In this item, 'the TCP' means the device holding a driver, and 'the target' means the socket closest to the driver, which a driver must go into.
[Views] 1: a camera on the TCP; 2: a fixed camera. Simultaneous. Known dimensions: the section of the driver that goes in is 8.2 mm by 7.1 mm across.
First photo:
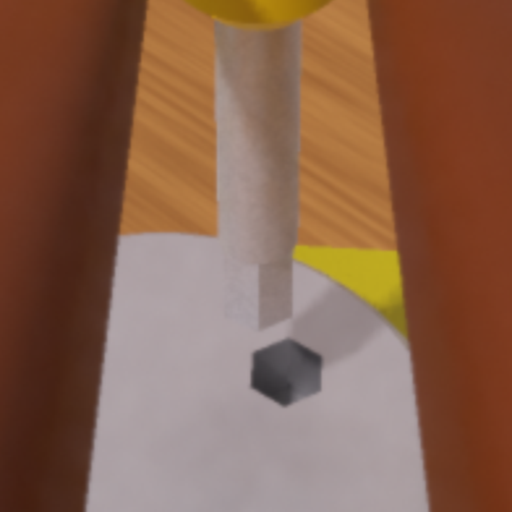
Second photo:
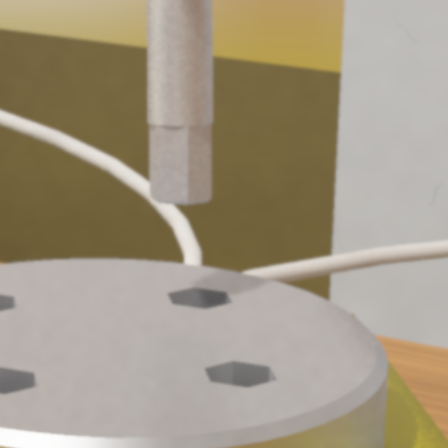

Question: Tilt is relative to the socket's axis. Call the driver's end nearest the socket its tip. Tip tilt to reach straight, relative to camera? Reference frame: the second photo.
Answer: 8° away from the camera.
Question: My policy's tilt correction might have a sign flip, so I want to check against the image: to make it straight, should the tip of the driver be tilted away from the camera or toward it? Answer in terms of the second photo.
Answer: The tip should be tilted away from the camera.
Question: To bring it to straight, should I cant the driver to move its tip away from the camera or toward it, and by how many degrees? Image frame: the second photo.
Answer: Tip away from the camera, 8°
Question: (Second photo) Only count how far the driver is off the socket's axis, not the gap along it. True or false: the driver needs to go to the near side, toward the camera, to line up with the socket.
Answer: False
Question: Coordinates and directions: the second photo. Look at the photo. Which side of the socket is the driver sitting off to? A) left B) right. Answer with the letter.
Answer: A
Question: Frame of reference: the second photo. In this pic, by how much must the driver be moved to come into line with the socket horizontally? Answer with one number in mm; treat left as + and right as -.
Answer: -3 mm
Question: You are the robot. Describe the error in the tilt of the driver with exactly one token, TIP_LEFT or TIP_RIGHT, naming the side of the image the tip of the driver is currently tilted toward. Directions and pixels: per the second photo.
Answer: TIP_RIGHT
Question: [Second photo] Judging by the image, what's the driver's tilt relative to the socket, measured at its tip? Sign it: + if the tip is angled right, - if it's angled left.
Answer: 2°
